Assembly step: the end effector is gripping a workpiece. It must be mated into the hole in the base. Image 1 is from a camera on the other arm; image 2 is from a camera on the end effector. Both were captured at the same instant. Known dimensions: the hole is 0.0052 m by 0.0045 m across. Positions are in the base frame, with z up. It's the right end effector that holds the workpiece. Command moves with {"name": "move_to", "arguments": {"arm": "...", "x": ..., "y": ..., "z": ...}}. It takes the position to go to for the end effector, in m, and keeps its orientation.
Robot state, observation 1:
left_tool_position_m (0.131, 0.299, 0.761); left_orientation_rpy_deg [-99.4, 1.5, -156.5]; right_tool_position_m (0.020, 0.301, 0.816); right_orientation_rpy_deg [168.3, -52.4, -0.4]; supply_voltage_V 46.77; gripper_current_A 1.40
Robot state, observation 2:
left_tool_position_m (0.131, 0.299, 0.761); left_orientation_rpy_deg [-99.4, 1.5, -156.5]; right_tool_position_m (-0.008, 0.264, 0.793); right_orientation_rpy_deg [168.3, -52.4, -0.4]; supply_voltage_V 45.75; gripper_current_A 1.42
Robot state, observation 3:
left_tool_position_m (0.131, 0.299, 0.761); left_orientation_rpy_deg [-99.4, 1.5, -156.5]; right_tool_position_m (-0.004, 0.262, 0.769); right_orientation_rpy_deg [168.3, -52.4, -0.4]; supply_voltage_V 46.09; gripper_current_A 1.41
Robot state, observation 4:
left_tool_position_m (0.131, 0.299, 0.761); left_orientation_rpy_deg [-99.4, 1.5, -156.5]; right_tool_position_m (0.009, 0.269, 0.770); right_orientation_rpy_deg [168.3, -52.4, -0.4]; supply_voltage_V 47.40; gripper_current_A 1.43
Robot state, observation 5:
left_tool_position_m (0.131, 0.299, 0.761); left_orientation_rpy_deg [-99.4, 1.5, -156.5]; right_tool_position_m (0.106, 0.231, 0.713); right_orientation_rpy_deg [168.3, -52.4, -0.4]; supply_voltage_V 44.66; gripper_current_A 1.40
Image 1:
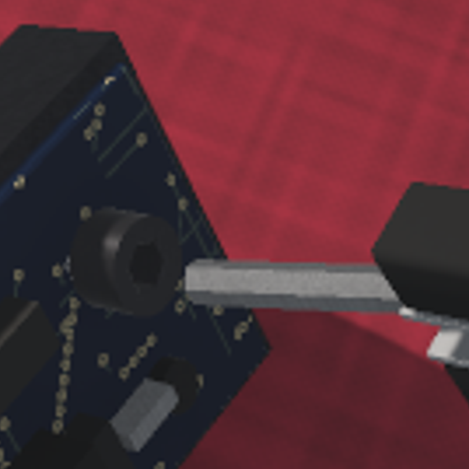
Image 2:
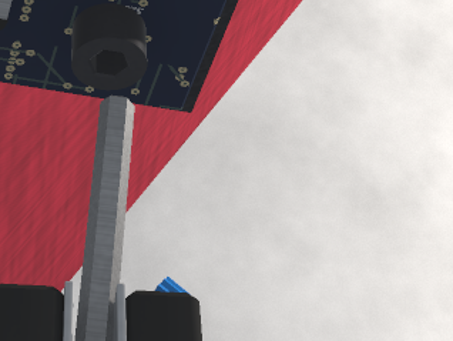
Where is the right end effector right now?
(0.106, 0.231, 0.713)
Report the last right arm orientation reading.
[168.3, -52.4, -0.4]
